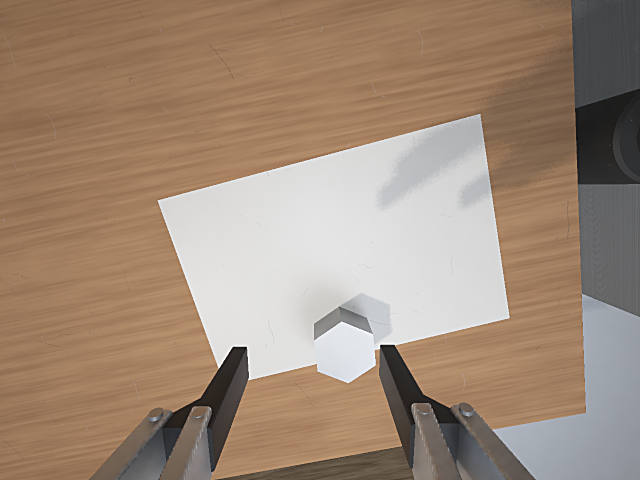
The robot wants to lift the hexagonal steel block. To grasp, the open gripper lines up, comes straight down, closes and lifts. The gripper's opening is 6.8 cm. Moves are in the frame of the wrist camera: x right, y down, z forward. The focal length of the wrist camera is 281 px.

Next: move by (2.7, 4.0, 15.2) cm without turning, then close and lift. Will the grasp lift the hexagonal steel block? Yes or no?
Yes
